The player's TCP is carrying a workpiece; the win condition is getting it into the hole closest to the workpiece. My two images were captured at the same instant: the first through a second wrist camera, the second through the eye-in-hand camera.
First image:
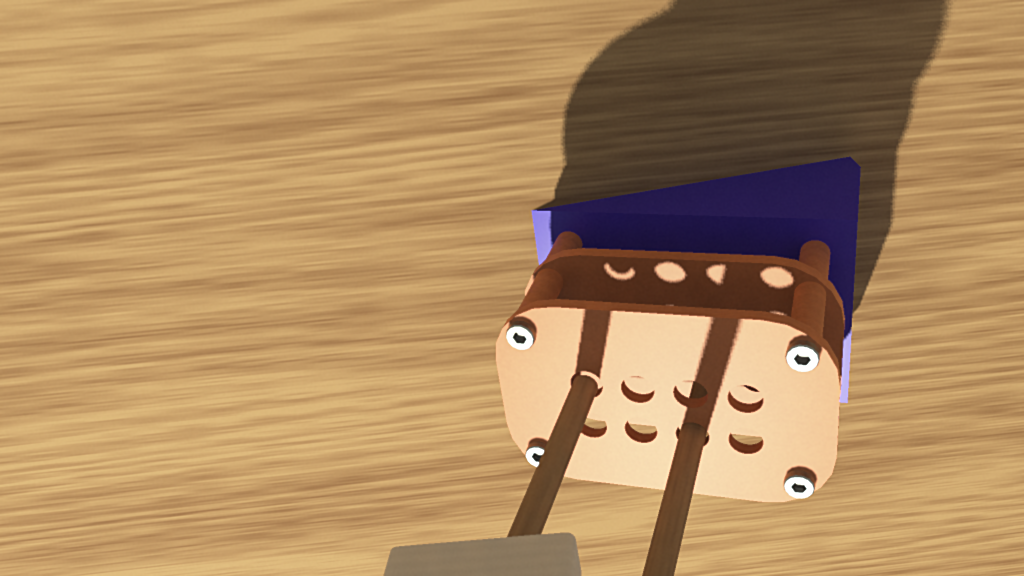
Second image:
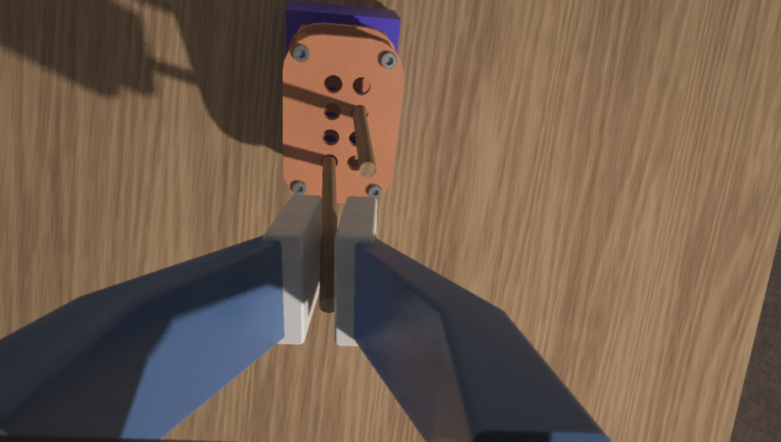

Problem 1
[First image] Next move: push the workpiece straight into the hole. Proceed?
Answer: Yes. It's lined up and straight, so push it straight in.
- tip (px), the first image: [585, 385]
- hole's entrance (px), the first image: [586, 384]
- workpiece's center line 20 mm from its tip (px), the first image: [552, 466]
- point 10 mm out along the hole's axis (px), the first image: [570, 423]
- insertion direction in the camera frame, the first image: [0.31, -0.53, 0.79]
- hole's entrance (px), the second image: [329, 161]
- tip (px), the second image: [329, 162]
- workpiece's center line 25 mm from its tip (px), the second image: [329, 199]
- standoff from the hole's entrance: 0.2 mm
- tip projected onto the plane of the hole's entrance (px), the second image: [329, 162]
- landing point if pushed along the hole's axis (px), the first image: [585, 384]
